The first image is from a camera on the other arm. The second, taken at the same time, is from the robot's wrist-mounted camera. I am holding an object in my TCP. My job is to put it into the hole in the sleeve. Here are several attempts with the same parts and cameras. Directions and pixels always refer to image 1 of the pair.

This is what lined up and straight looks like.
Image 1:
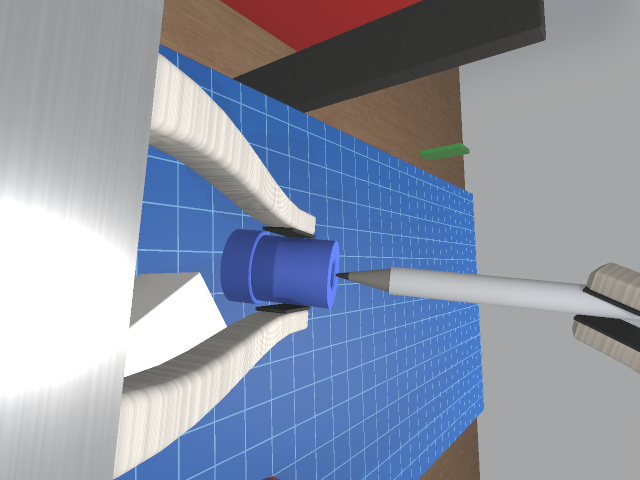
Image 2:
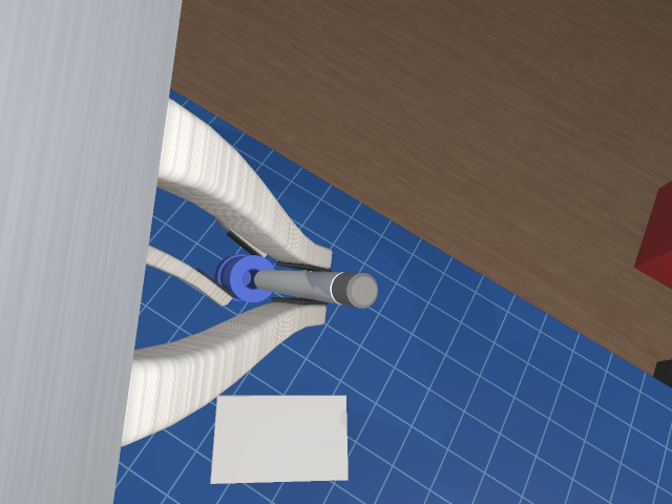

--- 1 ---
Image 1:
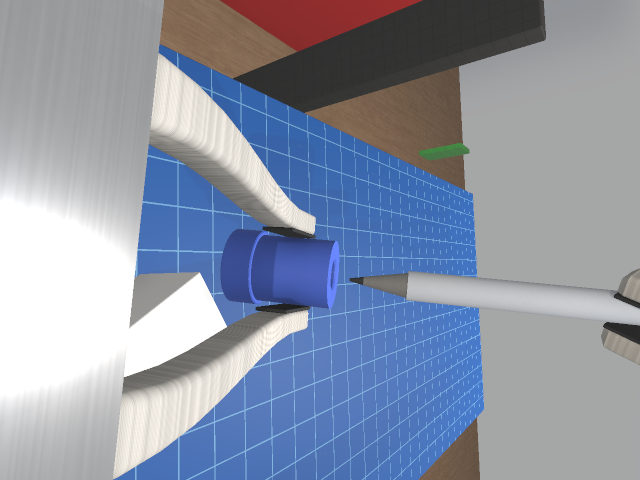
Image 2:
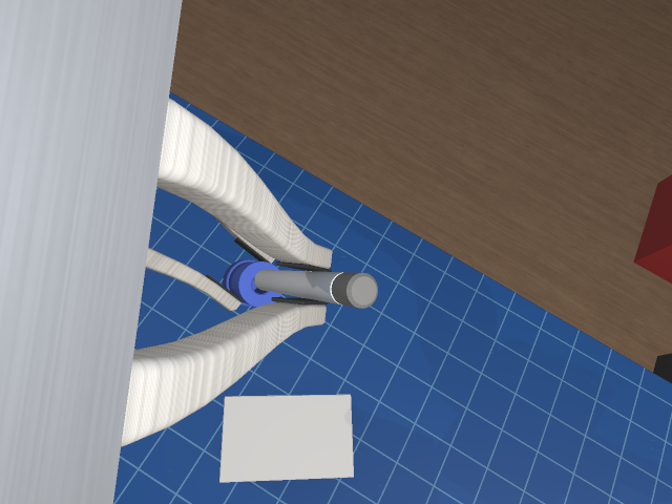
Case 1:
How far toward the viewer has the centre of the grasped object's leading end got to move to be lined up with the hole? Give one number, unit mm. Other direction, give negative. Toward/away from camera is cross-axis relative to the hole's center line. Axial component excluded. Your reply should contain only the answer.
-6.7
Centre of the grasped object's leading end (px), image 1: (349, 279)
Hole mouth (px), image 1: (333, 274)
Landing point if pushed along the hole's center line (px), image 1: (330, 277)
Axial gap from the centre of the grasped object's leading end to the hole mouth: 6.9 mm

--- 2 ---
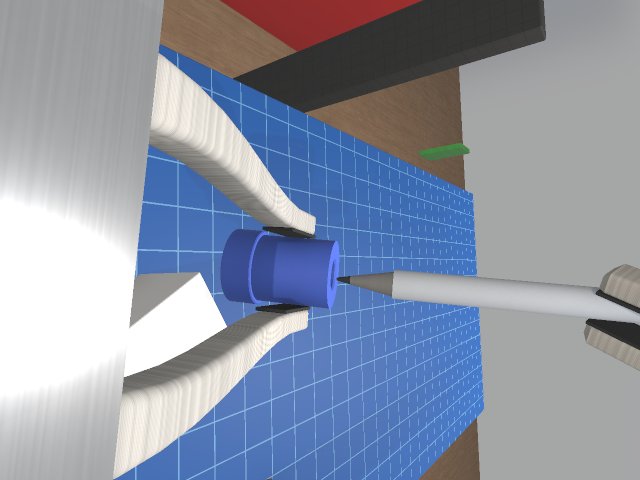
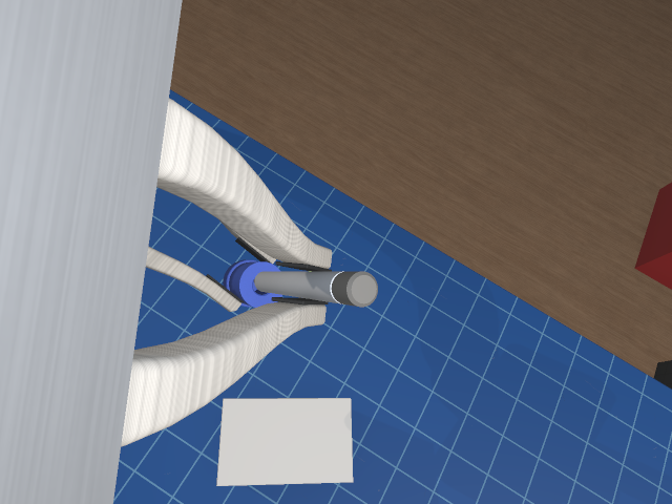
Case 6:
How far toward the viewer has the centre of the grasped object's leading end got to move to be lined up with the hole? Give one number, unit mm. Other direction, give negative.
-5.6
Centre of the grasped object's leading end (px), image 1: (336, 278)
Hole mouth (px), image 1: (333, 274)
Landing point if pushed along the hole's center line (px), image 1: (330, 278)
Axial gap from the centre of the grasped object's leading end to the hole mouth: 2.1 mm

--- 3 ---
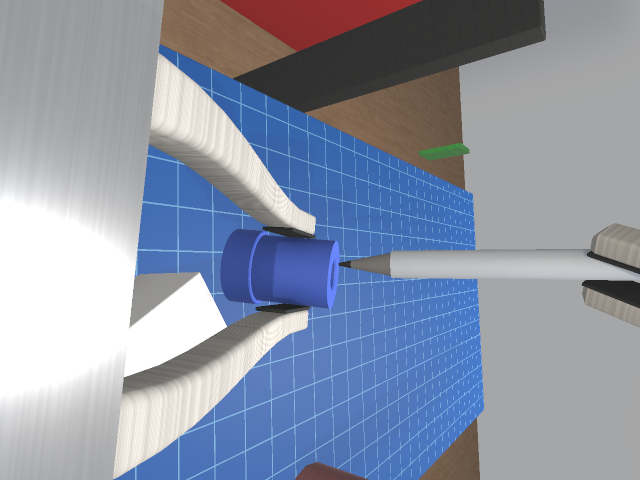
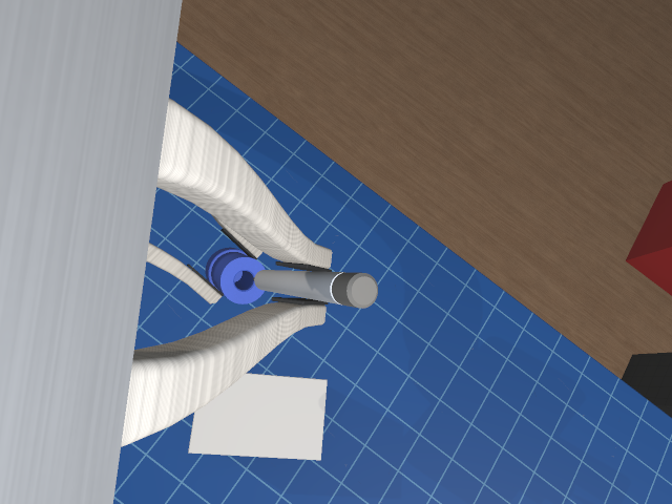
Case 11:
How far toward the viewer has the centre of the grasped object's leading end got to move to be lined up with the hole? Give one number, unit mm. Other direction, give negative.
+2.9
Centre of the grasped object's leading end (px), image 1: (338, 264)
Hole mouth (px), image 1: (333, 274)
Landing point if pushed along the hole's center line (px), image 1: (335, 264)
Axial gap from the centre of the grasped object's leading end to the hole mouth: 1.1 mm

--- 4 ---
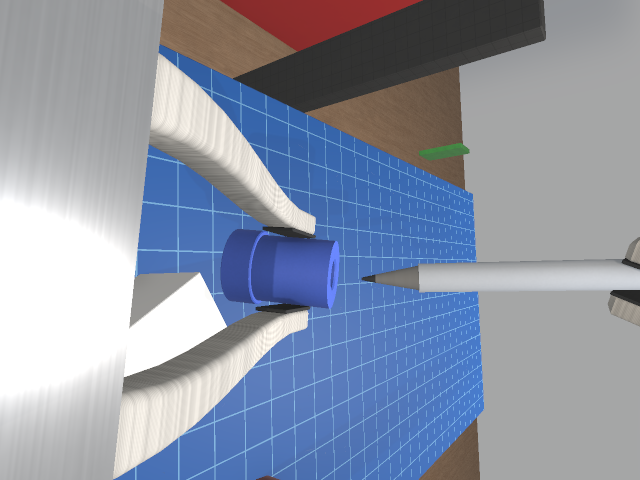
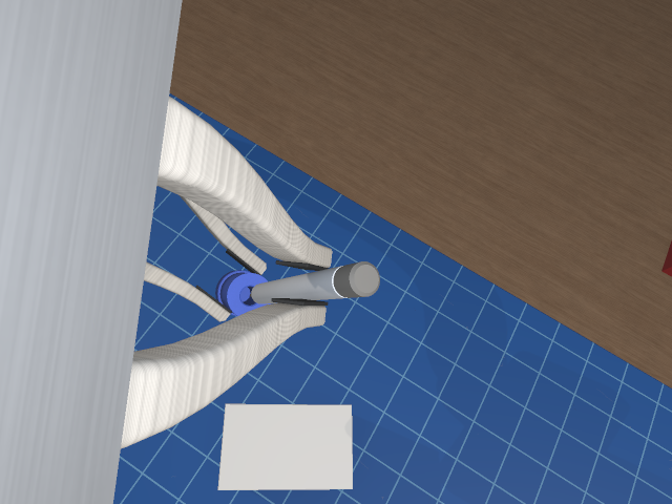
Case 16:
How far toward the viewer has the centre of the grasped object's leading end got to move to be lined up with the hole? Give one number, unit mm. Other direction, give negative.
-2.1
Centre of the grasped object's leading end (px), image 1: (361, 278)
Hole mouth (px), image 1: (333, 274)
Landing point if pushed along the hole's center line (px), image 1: (332, 275)
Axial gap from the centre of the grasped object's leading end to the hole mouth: 10.7 mm

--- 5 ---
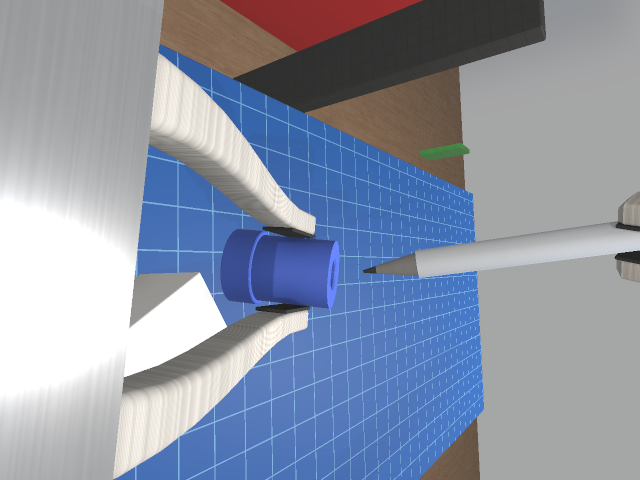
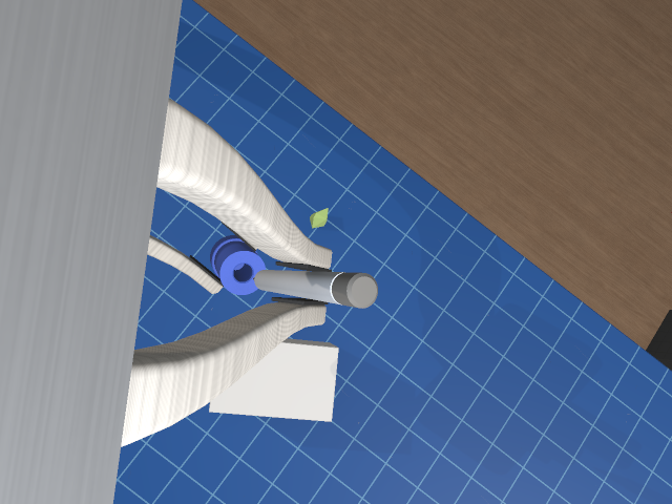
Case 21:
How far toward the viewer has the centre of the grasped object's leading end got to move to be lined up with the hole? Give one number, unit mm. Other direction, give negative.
+3.3
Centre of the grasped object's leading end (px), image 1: (363, 271)
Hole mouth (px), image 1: (333, 274)
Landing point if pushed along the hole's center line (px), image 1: (335, 268)
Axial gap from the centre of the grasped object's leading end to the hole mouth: 10.6 mm
